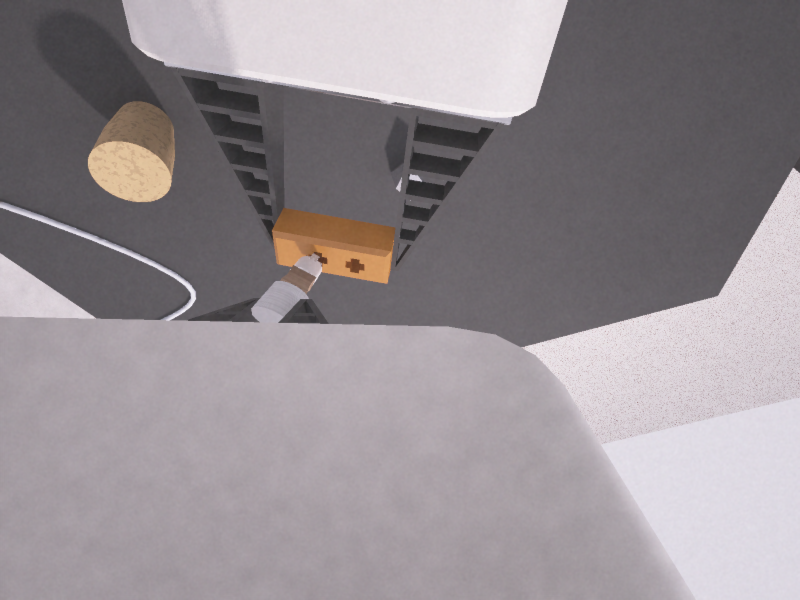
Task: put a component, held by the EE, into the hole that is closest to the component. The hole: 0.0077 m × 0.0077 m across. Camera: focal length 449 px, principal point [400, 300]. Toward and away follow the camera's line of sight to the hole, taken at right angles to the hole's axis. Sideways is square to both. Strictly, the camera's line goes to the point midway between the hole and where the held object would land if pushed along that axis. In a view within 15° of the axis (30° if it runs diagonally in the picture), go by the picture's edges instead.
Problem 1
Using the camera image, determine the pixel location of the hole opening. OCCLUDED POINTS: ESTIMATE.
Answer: [317, 259]
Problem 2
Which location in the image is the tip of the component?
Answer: [312, 261]
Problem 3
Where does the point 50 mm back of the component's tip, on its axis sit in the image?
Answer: [278, 309]
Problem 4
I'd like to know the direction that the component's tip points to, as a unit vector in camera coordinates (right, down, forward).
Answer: [0.02, -0.35, 0.94]
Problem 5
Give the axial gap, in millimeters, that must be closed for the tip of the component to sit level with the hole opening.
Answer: 1.8 mm
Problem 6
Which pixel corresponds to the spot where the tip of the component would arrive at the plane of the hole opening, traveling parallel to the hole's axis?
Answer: [314, 258]
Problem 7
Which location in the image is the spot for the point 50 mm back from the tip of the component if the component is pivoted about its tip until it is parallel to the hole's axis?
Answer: [270, 369]
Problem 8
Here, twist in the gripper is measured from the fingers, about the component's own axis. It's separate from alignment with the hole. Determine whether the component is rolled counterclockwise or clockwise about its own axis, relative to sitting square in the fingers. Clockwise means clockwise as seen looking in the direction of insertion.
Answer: clockwise
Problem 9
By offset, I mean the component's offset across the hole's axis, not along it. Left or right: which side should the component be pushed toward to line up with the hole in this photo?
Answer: right
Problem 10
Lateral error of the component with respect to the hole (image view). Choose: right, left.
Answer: Left
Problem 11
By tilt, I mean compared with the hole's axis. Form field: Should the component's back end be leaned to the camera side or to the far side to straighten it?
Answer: The back end should be leaned 28° to the far side.
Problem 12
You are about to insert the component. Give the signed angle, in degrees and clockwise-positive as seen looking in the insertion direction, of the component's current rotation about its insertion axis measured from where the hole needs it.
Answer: +21°
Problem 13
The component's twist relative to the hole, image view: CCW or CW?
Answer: CW
